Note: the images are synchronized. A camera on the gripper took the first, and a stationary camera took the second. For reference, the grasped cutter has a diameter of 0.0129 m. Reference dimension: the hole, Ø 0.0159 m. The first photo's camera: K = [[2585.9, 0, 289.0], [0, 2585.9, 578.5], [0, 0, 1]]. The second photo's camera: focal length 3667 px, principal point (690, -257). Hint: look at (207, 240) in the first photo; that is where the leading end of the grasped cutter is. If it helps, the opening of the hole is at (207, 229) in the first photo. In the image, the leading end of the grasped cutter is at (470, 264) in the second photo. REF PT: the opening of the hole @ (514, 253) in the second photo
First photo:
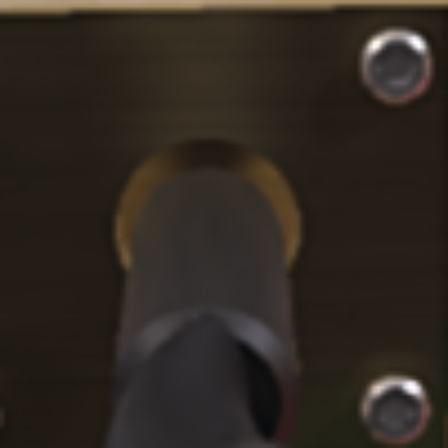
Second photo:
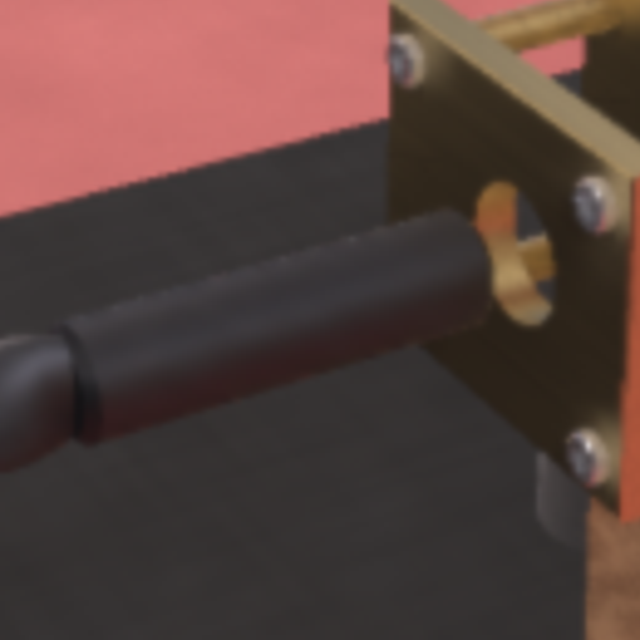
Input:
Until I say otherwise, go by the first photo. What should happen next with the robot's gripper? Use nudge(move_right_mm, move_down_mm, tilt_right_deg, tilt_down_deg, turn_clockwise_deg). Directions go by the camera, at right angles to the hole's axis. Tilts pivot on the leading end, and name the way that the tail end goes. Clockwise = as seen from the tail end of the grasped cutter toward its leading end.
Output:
nudge(0.0, 0.3, 0, 0, 0)
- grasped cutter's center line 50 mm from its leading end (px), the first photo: (206, 412)
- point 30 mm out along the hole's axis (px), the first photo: (209, 318)
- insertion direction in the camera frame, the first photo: [-0.03, -0.35, 0.93]
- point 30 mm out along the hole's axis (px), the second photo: (270, 328)
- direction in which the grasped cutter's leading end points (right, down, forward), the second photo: [0.82, -0.18, 0.54]
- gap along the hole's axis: 5.6 mm
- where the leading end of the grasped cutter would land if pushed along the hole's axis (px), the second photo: (514, 251)
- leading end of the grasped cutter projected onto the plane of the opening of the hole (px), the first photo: (207, 225)
